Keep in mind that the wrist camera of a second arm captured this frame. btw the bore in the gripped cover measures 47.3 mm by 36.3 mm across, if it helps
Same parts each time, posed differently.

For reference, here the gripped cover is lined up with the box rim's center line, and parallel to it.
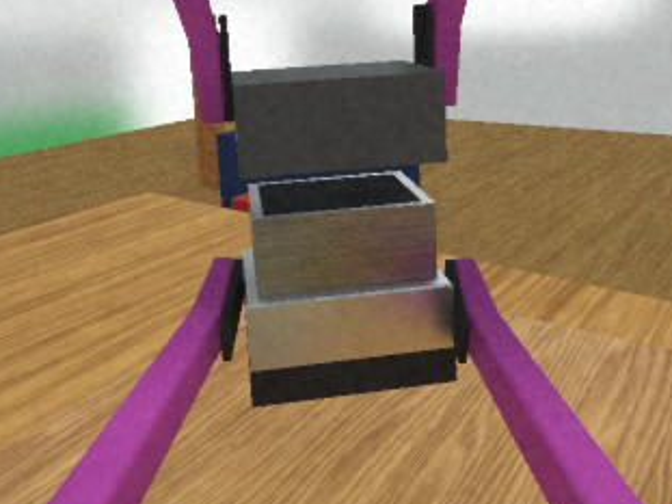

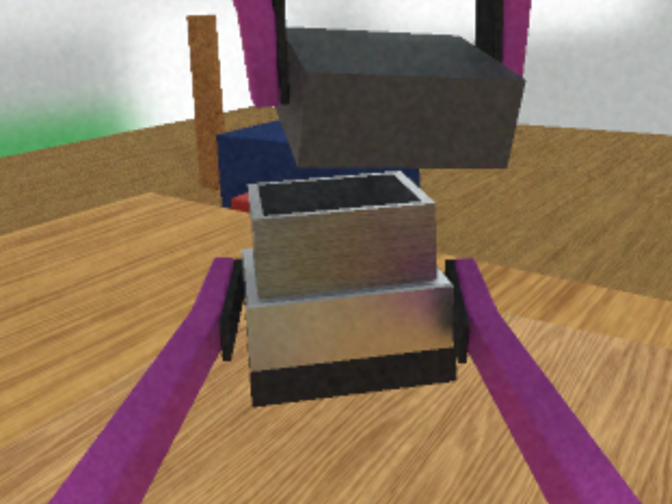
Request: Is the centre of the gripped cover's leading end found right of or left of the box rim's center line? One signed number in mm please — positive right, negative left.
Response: 13.4
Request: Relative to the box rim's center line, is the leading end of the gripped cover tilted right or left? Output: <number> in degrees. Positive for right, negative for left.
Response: -9
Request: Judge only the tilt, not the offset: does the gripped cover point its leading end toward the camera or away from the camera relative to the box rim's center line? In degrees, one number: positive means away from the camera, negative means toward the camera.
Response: 11
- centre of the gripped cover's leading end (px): (382, 135)

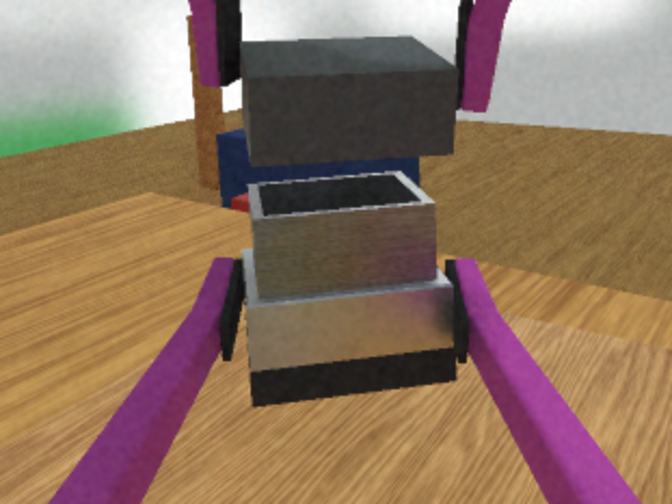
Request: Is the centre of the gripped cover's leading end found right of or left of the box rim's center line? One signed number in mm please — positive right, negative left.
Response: 2.1
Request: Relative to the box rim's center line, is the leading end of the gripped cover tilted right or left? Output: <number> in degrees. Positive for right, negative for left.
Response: -3
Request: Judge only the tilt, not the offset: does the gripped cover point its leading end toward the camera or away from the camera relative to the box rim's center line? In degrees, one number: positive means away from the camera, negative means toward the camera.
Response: 9
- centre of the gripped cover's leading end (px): (339, 134)

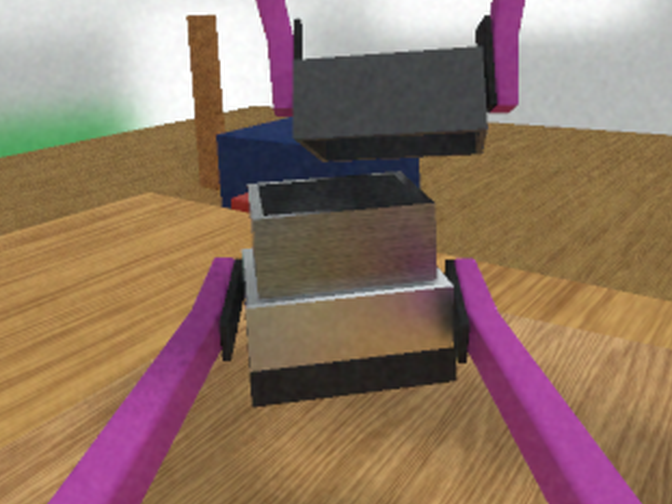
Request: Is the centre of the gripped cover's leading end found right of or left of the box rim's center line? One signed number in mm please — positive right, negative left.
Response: 17.6
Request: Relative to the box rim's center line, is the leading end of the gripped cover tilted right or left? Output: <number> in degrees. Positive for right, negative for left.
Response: -1
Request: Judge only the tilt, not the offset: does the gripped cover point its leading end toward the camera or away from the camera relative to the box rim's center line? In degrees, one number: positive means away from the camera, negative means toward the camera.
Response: -22
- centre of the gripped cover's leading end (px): (394, 147)

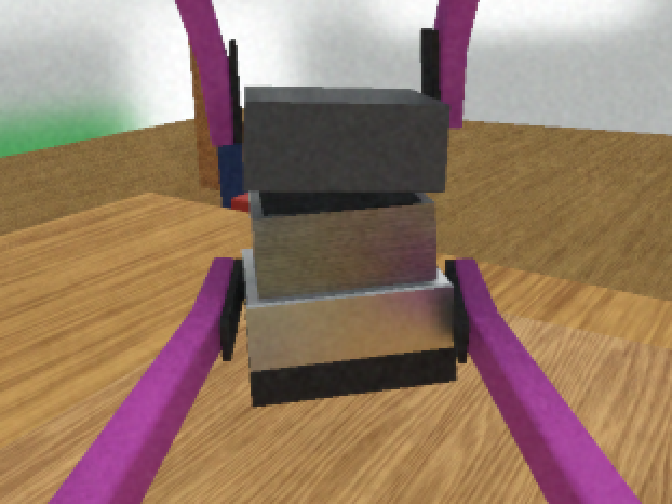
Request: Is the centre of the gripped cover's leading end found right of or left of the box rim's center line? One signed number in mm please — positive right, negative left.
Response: 0.5
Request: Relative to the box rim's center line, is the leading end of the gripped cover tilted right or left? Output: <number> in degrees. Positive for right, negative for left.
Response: -5
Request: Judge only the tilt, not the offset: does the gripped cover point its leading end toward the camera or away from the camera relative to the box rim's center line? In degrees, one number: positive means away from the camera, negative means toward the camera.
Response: -1
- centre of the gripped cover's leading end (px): (335, 174)

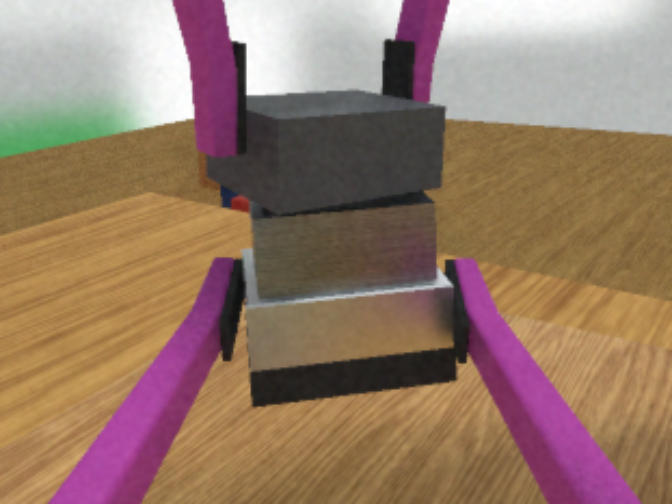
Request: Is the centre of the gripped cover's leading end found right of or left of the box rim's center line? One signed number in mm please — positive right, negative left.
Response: -3.2
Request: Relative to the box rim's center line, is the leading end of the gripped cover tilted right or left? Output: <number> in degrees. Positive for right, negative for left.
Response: -4
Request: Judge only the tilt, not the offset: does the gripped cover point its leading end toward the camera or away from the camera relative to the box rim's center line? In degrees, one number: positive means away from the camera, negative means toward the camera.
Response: 0
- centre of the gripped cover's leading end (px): (322, 183)

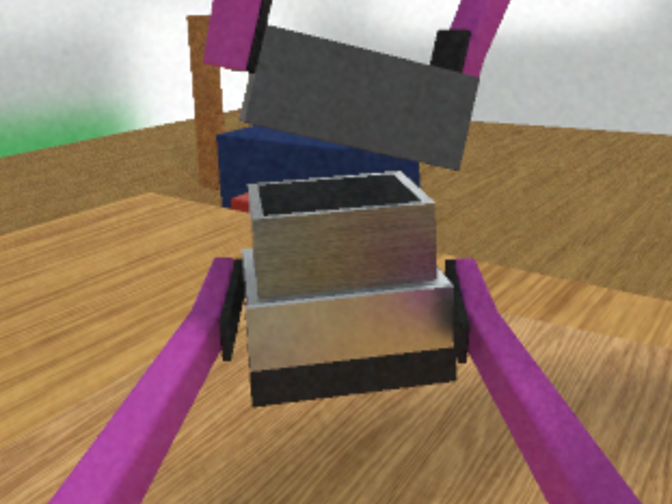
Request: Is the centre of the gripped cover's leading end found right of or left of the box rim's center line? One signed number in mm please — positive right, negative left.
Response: 1.8
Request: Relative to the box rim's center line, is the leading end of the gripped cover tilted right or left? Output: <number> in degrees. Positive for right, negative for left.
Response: -16
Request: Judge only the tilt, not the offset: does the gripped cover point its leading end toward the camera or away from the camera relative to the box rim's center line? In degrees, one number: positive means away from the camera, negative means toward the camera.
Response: -11
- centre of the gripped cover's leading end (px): (338, 143)

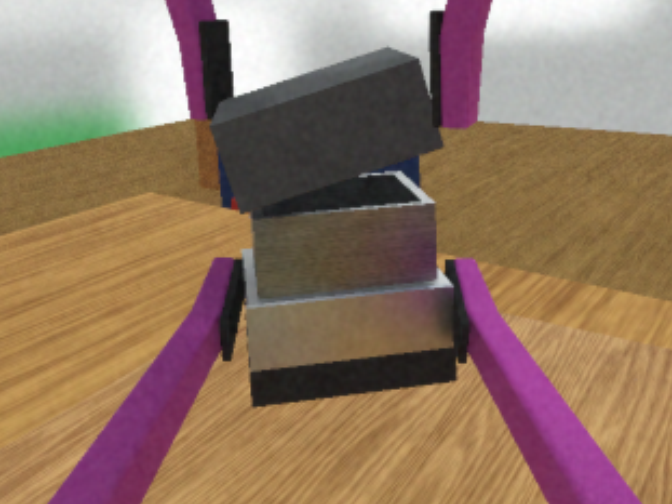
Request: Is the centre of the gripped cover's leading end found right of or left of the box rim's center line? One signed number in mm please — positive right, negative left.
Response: 0.4
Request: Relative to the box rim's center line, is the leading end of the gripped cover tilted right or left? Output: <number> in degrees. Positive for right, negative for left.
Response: 14
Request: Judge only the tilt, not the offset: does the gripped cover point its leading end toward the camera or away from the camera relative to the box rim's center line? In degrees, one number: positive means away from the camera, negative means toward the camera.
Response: 2
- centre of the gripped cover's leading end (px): (334, 161)
